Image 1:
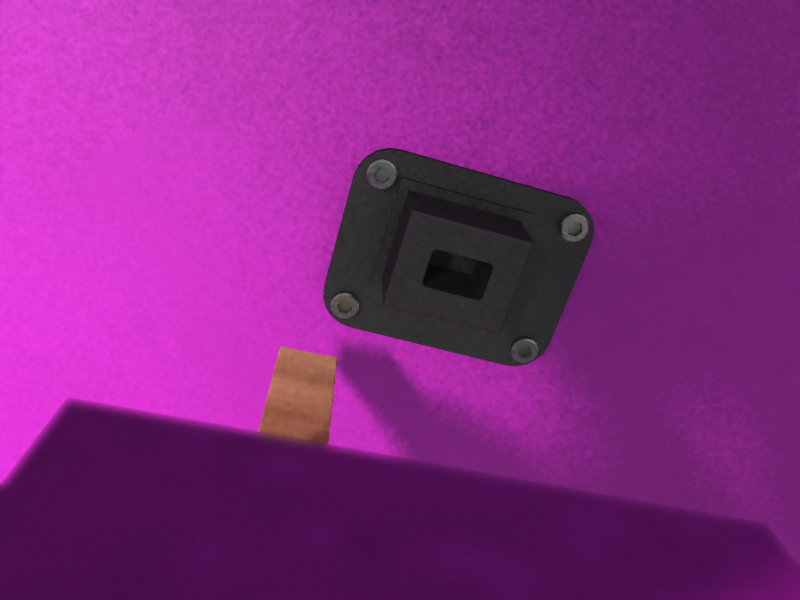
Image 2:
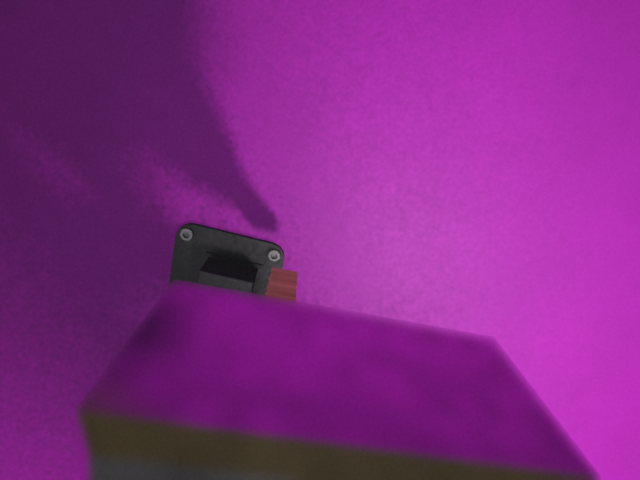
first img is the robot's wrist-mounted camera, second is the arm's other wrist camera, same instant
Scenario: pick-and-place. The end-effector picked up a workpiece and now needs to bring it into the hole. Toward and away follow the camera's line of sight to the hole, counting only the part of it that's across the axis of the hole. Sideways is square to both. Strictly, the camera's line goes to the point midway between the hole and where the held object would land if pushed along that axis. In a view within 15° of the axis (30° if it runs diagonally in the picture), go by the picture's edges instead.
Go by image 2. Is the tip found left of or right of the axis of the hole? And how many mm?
Right, 22.7 mm
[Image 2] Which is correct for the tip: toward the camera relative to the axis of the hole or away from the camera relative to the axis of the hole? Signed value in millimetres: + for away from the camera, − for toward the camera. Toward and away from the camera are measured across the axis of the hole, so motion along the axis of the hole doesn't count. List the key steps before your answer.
Image 2: tip at [283, 276], hole at [222, 295]
Image 1: tip at [305, 366], hole at [457, 275]
Let g be the gap along the axis, d the offset away from image 2's camera, and s the offset to the right in image 2
s ≈ 22.7 mm
In image 2 it looks -16.9 mm out along the axis: 0.56 g + 0.82 d - 0.1 s = -16.9
In image 1 it looks 8.7 mm out along the axis: 0.38 g - 0.73 d - 0.56 s = 8.7
Solving: g = 9.5 mm, d = -24.4 mm
So: -24.4
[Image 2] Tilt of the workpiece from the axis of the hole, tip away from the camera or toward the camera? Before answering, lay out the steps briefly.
Tip at [283, 276]
10 mm back along its center line: [281, 287]
If it were straight, that would be at [281, 288]
The difference has a component of 0.6 px toward the camera
At about 2.21 px/mm, that's 0.6 / 2.21 = 0.3 mm
Its back end leans asin(0.3 / 10) = 2° that way, so its tip points away from the camera
So: Away
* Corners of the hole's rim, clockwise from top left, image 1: [433, 248], [494, 264], [481, 301], [420, 285]
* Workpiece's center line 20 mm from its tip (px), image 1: [294, 427]
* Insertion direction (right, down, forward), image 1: [-0.03, -0.41, 0.91]
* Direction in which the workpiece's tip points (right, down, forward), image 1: [-0.02, -0.43, 0.90]
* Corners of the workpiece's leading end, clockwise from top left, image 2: [272, 266], [297, 271], [294, 285], [269, 280]
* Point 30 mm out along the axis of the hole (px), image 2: [203, 337]
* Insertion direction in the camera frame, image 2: [-0.04, -0.37, 0.93]
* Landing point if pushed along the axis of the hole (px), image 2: [285, 266]
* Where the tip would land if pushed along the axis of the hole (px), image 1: [309, 343]
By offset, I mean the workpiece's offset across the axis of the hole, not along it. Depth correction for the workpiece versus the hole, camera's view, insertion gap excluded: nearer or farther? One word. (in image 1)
nearer
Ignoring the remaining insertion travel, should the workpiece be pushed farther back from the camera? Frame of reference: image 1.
No.
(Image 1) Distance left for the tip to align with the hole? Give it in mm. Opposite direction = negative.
-30.1
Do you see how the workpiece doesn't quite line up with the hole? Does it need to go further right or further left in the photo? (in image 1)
It needs to go further right.
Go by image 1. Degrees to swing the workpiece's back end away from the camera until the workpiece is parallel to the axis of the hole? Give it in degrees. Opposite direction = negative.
-2
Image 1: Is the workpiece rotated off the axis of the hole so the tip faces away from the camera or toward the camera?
Toward
